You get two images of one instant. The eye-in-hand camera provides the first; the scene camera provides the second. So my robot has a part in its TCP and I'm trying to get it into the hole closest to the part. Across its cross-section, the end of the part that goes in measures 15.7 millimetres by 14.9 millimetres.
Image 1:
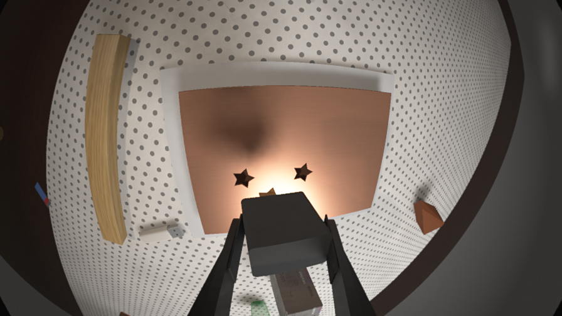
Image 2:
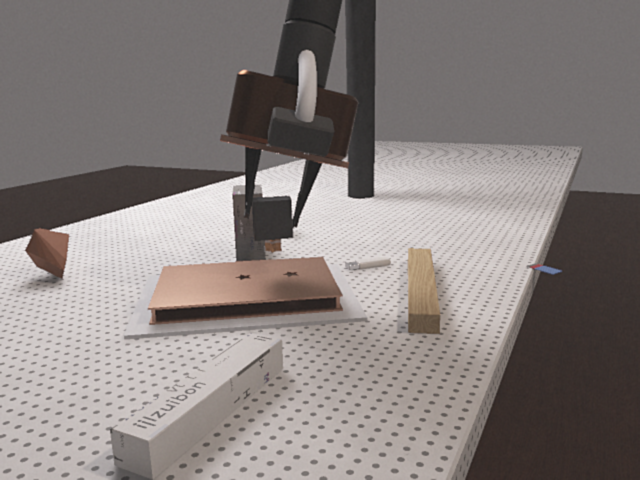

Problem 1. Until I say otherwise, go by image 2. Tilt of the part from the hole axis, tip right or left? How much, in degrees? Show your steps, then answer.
Tip at [274, 250]
30 mm back along its center line: [272, 219]
If it were straight, that would be at [273, 219]
The difference has a component of 0.5 px left
At about 1.09 px/mm, that's 0.5 / 1.09 = 0.5 mm
Its tail end leans asin(0.5 / 30) = 1° that way, so its tip points right
Answer: 1° right
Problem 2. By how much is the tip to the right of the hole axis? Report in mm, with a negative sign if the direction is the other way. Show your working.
Tip at [274, 250], hole at [290, 274]
Gap along the axis ≈ 23.2 mm
Pushed straight in, it lands at [275, 274]
Its miss has a component of 15.6 px left
Scale that way ≈ 1.06 px/mm
Offset = 15.6 / 1.06 = 14.7 mm
Answer: -14.7
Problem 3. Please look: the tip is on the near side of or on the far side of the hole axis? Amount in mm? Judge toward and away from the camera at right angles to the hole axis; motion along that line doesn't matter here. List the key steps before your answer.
Image 2: tip at [274, 250], hole at [290, 274]
Image 1: tip at [269, 197], hole at [243, 178]
Let g be the gap along the axis, d the offset away from image 2's camera, and s the offset to the right in image 2
s ≈ -14.7 mm
In image 2 it looks 22.5 mm out along the axis: 0.95 g + 0.32 d = 22.5
In image 1 it looks 13.7 mm out along the axis: 0.46 g + 0.88 d - 0.09 s = 13.7
Solving: g = 23.0 mm, d = 2.0 mm
Answer: 2.0 mm to the far side
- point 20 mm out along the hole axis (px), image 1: [245, 193]
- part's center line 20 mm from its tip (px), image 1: [276, 217]
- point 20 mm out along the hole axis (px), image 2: [290, 253]
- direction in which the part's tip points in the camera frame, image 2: [0.04, 0.96, 0.27]
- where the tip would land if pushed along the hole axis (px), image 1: [263, 180]
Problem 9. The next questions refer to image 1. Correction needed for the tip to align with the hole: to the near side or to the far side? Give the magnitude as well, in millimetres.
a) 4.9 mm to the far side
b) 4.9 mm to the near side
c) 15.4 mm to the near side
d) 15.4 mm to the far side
b
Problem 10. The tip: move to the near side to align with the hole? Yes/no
yes
